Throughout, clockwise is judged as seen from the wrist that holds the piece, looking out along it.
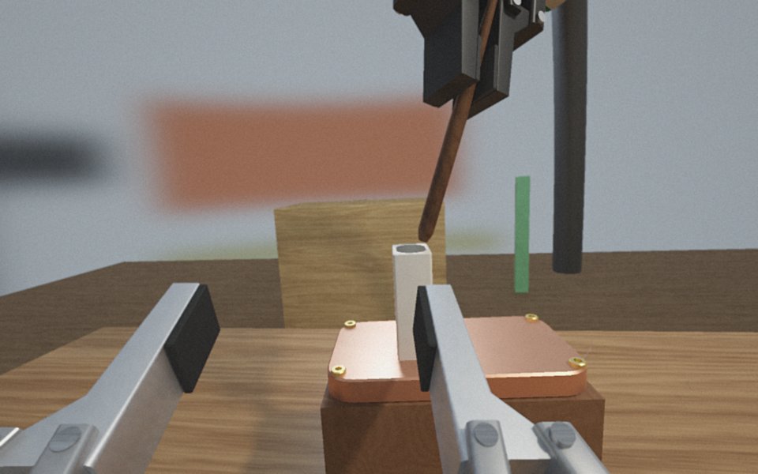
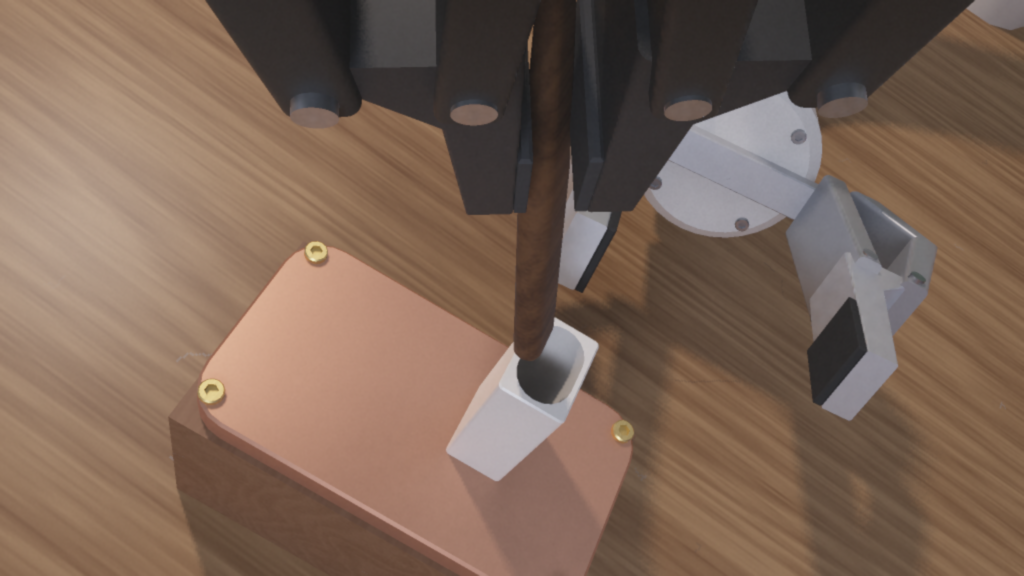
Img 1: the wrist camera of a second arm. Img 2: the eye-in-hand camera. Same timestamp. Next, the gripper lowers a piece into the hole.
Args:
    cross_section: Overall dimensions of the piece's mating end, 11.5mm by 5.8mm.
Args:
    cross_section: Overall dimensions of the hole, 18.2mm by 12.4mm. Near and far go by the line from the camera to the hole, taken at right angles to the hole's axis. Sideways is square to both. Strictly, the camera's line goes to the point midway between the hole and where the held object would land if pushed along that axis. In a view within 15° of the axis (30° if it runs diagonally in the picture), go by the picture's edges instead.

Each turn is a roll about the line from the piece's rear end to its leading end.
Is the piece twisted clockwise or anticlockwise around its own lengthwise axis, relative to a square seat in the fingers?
clockwise
